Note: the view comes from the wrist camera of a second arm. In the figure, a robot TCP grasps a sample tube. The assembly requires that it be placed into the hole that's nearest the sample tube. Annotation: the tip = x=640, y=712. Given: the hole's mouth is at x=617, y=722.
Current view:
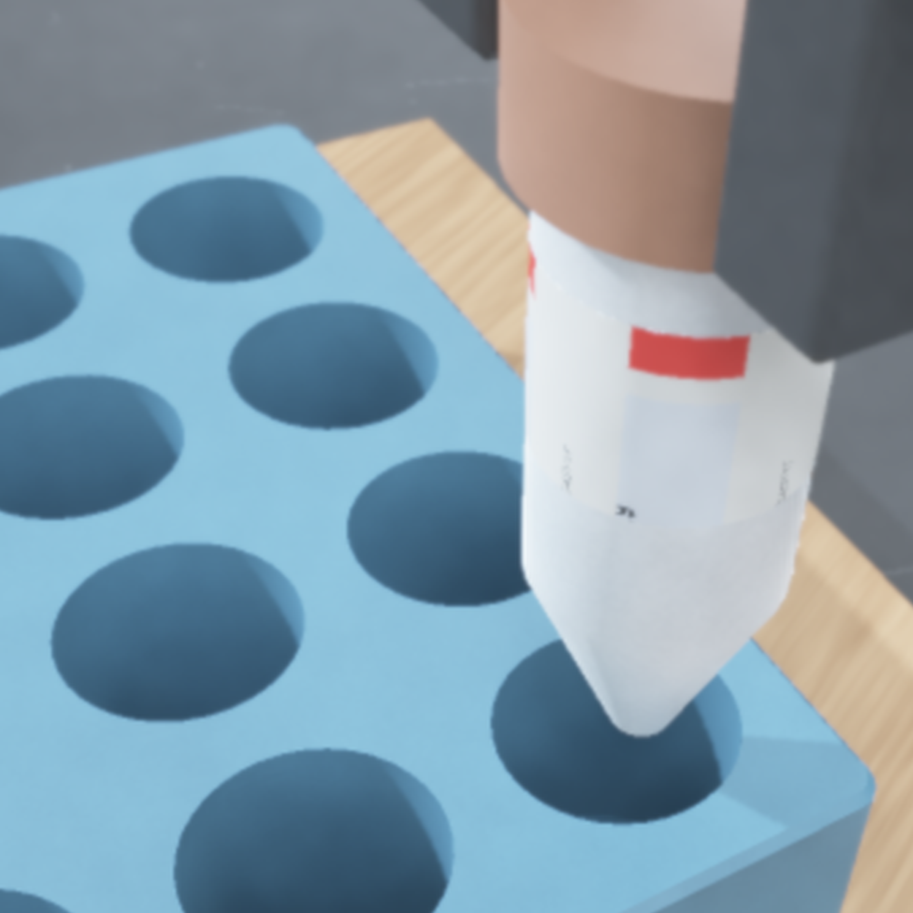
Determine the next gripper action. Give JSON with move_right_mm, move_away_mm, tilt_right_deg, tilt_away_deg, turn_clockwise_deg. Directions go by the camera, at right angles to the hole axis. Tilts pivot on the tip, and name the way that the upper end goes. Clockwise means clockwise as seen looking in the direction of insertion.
{"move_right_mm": -2.5, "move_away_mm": 1.9, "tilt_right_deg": 0, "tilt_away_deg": 0, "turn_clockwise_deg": 0}
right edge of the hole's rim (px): x=742, y=735
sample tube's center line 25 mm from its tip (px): x=657, y=551
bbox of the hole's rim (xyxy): [491, 631, 742, 823]
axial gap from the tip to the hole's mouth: 4.5 mm
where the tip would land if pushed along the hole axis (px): x=637, y=737
